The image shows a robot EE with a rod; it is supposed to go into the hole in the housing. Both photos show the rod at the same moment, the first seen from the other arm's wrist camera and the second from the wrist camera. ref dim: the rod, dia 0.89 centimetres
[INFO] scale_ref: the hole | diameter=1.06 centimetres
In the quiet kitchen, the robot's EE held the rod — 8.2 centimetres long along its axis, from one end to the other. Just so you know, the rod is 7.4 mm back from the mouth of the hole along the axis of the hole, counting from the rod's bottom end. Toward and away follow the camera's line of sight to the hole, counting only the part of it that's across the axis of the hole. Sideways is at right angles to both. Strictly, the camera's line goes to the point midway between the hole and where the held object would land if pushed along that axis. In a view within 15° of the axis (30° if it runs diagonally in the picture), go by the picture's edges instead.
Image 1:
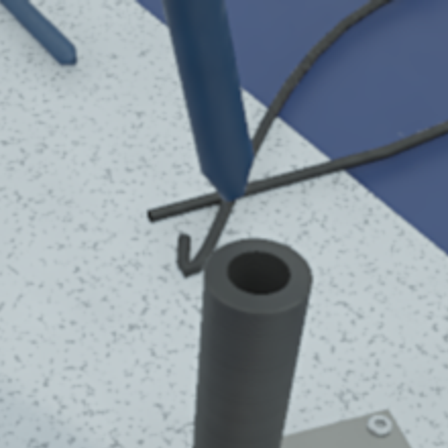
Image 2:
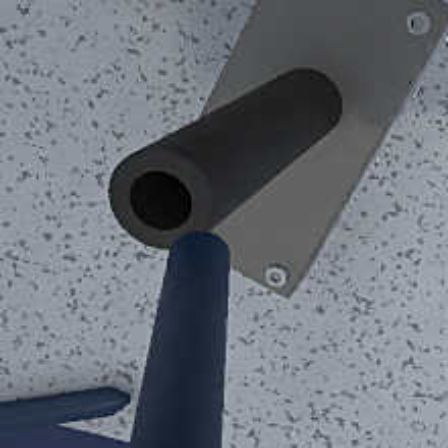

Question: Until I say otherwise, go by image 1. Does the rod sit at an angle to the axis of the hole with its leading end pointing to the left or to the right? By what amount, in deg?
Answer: 17° right
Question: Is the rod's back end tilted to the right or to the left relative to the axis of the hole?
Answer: Left
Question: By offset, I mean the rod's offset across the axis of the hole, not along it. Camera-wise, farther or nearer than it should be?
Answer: Farther
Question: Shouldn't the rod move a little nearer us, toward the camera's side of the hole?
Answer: Yes
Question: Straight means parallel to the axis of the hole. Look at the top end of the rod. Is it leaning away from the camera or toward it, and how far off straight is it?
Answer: Away from the camera, 14 degrees
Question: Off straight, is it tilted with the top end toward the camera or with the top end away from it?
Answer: Top away
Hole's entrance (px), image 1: (258, 272)
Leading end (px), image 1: (233, 196)
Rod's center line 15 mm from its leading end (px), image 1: (214, 104)
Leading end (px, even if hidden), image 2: (201, 244)
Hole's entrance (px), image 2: (160, 200)
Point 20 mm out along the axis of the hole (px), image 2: (94, 245)
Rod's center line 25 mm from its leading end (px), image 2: (192, 314)
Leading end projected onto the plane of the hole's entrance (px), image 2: (220, 228)
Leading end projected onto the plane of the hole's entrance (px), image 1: (230, 232)
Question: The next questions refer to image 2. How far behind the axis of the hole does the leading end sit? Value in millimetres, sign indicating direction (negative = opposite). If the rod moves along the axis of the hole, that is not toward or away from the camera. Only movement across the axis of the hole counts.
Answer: -5
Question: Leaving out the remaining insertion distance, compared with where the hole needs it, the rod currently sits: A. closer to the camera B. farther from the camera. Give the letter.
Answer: A
